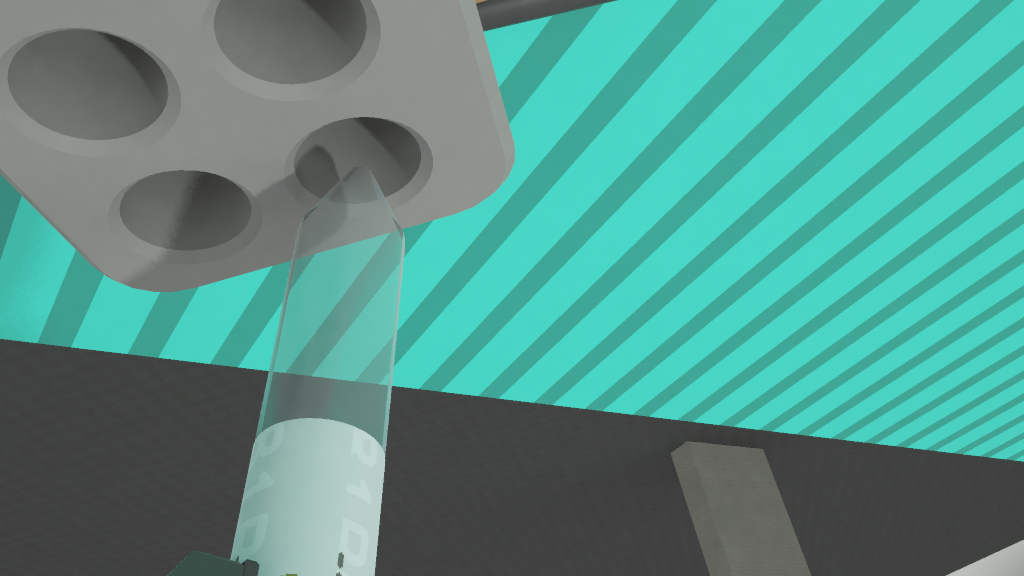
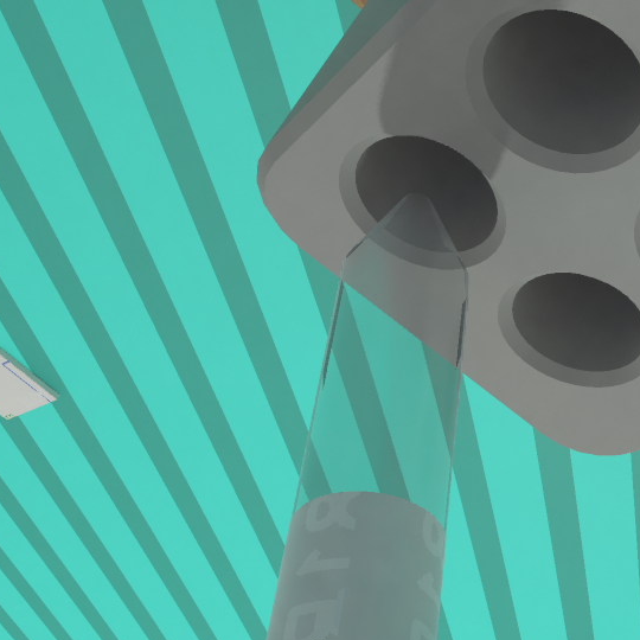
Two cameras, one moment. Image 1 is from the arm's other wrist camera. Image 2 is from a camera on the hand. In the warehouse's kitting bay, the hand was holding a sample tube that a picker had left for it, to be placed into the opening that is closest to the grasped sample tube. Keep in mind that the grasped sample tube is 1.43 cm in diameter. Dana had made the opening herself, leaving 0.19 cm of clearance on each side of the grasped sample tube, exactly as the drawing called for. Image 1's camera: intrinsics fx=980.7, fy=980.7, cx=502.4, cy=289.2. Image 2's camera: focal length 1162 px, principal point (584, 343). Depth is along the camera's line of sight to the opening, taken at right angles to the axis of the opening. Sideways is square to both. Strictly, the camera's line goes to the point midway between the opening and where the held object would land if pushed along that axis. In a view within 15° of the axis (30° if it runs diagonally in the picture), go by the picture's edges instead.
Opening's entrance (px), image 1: (359, 170)
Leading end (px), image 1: (360, 176)
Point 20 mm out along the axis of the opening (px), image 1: (377, 284)
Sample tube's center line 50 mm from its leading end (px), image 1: (315, 482)
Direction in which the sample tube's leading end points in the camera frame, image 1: [0.00, -0.74, 0.67]
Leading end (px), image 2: (416, 204)
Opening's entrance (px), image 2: (421, 204)
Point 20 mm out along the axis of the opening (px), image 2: (360, 322)
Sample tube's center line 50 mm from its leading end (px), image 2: (363, 568)
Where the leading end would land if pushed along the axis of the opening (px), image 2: (418, 201)
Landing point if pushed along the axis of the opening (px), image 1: (360, 173)

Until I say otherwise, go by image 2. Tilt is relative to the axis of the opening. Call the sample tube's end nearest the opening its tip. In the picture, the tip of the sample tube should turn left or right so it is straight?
right

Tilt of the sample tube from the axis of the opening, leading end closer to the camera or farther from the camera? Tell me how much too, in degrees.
Farther, 6 degrees
